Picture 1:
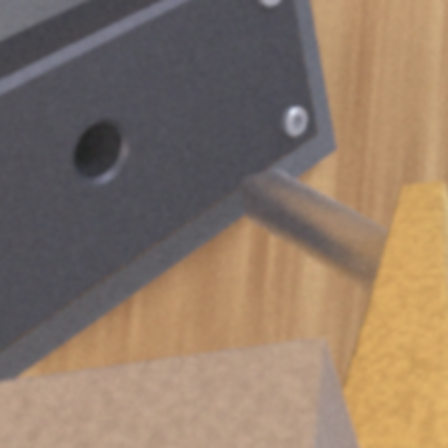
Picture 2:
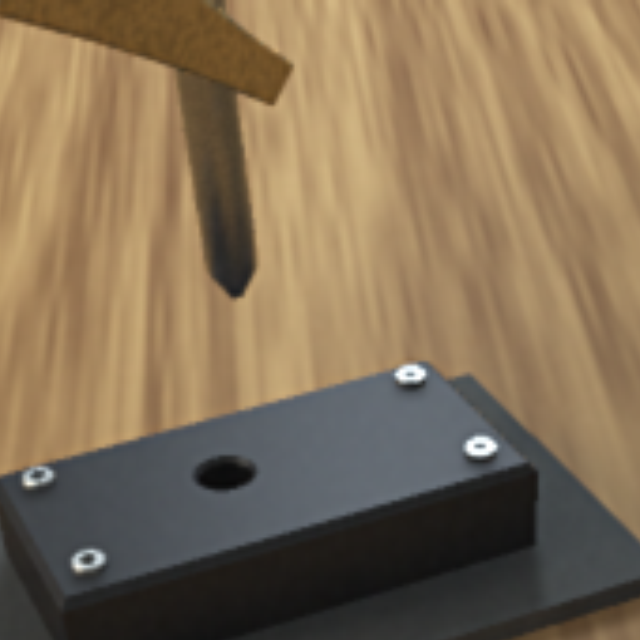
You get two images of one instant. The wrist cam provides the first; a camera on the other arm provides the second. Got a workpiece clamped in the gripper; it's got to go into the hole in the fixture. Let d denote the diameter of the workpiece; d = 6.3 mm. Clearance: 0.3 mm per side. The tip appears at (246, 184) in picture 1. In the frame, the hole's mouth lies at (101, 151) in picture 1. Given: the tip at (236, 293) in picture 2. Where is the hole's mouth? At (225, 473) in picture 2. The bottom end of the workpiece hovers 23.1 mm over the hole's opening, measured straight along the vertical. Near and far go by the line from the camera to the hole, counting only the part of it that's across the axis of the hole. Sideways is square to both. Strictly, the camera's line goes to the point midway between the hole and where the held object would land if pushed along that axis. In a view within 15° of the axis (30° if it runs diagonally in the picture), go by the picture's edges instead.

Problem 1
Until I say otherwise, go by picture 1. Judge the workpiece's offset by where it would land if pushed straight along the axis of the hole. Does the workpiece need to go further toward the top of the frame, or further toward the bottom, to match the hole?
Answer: Further toward the bottom
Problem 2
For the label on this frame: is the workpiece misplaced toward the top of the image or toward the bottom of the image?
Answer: Top
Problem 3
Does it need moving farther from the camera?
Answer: No.
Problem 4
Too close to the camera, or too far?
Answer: Too far.
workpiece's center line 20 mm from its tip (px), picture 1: (366, 254)
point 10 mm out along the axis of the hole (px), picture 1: (149, 171)
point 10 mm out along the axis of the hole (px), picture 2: (216, 402)
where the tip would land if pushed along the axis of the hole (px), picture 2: (254, 465)
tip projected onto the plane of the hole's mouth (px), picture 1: (128, 138)
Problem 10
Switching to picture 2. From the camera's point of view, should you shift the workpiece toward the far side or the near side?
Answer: The near side
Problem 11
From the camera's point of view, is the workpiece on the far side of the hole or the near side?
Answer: The far side
